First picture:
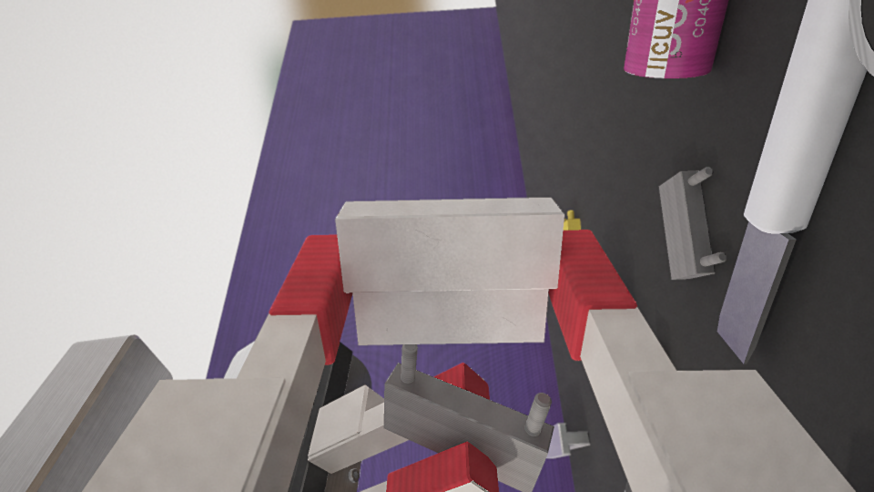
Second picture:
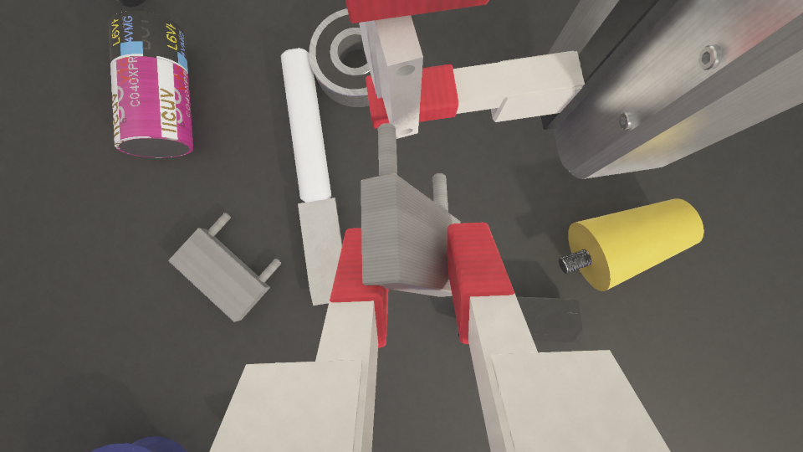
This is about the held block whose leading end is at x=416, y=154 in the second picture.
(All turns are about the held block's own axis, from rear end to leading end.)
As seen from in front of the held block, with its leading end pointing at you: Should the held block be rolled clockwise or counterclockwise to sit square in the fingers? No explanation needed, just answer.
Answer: counterclockwise

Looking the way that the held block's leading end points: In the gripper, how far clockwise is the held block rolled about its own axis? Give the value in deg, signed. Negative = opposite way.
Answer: -23

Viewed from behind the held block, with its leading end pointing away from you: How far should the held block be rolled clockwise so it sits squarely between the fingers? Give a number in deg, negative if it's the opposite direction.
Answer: +23

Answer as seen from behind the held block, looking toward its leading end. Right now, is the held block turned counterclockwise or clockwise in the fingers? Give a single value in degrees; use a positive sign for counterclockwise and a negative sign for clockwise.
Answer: +23

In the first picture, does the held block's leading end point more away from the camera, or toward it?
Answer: toward
